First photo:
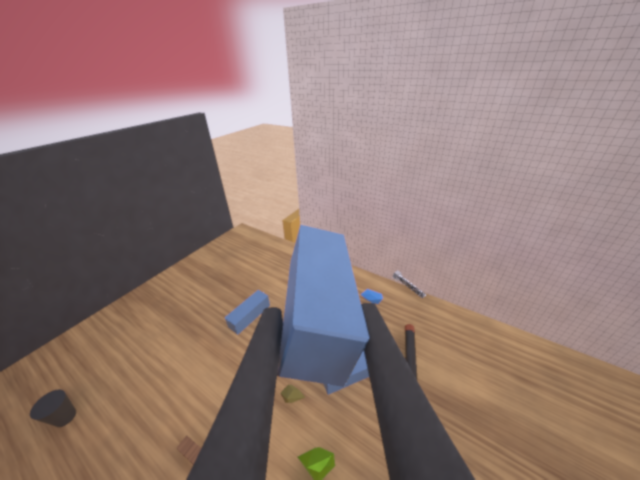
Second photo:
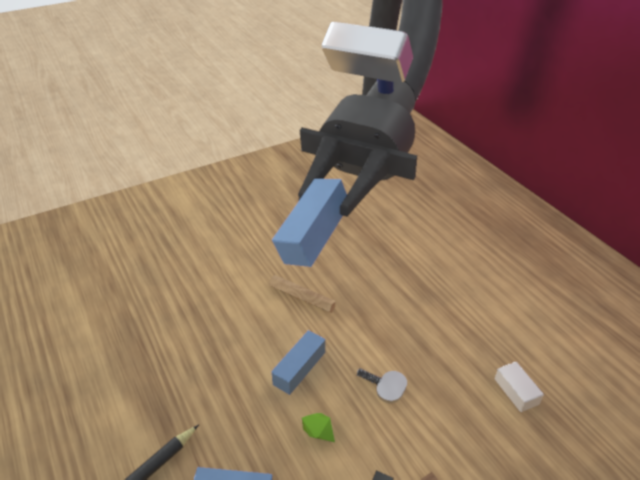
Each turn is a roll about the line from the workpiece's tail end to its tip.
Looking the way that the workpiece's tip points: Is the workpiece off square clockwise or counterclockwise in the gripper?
clockwise
